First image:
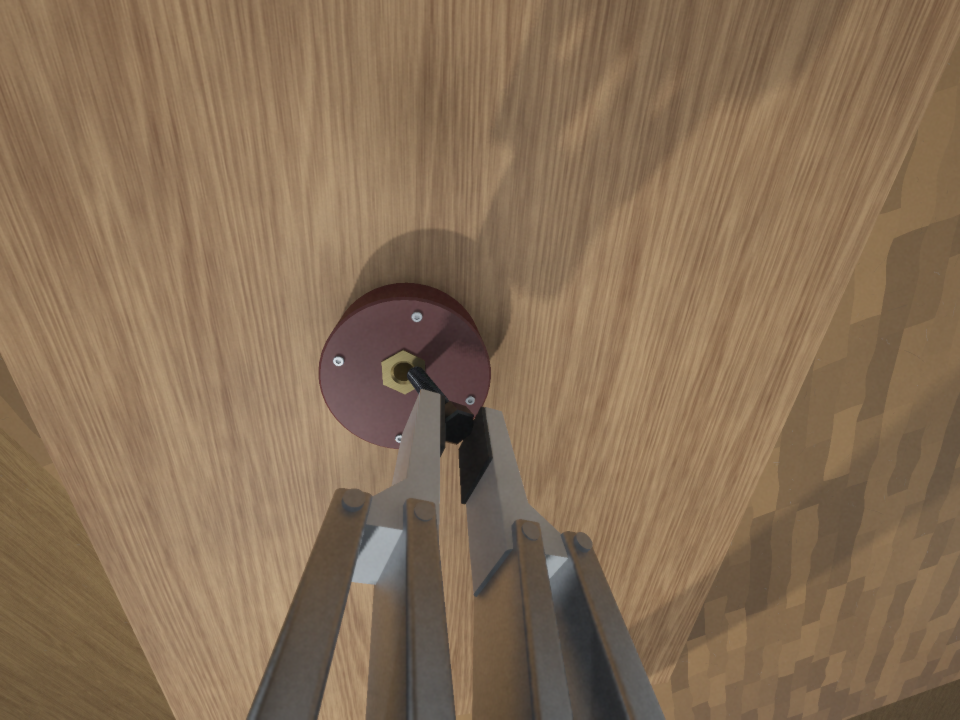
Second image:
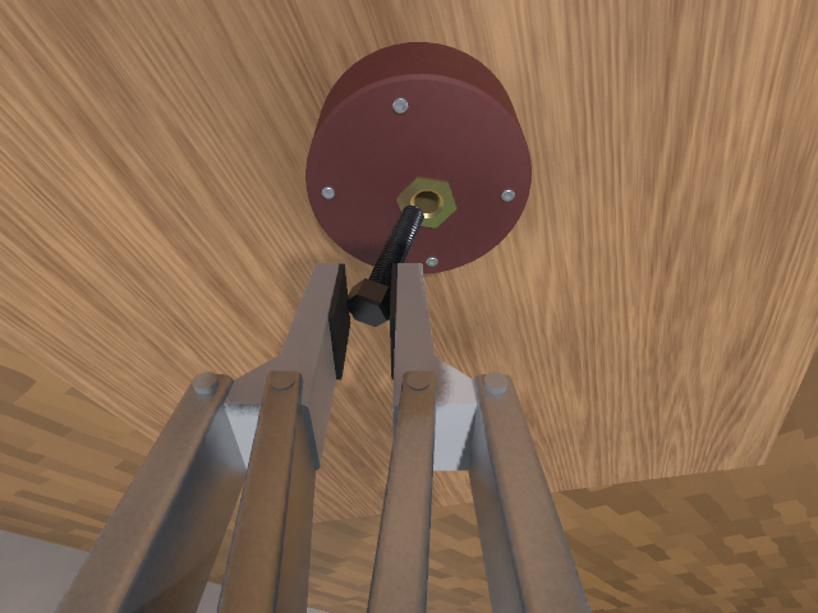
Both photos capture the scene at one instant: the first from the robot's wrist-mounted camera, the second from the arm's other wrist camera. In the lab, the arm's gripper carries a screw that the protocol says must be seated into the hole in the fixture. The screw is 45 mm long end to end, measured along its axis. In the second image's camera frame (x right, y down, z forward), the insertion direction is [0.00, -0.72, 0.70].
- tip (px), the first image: x=415, y=374
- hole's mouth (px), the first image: x=404, y=372
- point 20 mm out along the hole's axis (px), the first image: x=402, y=394
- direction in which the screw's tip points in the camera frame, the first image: [-0.46, -0.38, 0.80]
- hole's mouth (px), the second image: x=426, y=204
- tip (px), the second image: x=413, y=213
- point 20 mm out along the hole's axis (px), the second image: x=428, y=240
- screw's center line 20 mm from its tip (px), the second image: x=394, y=253
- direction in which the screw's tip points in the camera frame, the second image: [0.31, -0.75, 0.59]
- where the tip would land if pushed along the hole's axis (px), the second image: x=413, y=209
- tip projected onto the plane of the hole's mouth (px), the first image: x=415, y=371

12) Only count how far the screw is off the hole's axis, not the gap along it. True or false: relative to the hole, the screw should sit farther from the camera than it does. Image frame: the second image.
False

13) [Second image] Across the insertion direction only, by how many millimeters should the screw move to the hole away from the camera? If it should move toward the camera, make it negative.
-2 mm

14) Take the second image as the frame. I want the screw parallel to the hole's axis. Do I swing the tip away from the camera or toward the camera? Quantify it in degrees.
5 degrees away

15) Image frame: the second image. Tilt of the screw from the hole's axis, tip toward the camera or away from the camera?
toward

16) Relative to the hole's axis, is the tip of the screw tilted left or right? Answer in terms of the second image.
right
